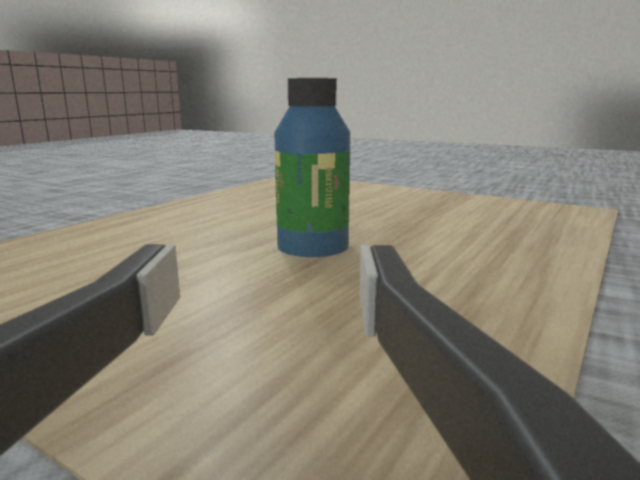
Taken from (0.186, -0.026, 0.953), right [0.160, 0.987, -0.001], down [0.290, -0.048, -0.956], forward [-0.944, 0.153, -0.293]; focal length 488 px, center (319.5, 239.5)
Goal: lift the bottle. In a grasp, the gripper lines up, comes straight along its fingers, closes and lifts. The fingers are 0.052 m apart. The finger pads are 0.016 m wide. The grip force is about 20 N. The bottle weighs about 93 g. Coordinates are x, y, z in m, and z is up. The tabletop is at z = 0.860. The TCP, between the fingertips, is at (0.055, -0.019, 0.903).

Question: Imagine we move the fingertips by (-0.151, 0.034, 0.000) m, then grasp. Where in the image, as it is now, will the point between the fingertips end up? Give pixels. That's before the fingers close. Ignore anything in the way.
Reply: (311, 178)

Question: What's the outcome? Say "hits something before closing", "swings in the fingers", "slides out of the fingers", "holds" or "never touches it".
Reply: holds
